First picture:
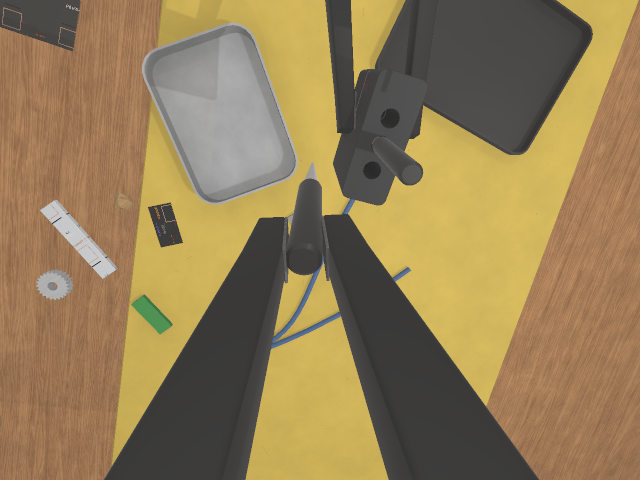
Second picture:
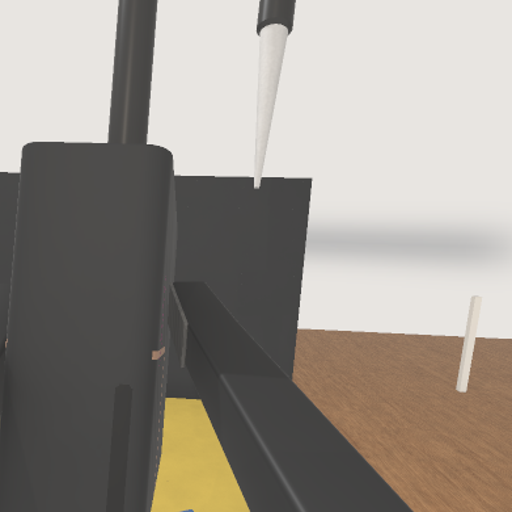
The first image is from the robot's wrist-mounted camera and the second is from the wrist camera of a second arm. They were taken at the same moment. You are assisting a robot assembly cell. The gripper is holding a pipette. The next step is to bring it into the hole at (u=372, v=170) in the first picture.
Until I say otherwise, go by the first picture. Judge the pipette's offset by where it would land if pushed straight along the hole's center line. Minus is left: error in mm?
-31.1 mm

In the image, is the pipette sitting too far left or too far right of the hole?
Left

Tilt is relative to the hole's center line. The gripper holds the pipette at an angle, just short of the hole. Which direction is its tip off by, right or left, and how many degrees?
Right, 3 degrees

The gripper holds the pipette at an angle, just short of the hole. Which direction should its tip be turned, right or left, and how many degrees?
Left, 3 degrees

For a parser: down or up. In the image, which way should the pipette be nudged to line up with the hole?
down

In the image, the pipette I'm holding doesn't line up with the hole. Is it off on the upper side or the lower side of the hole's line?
upper

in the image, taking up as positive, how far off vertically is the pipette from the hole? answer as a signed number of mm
+6.1 mm
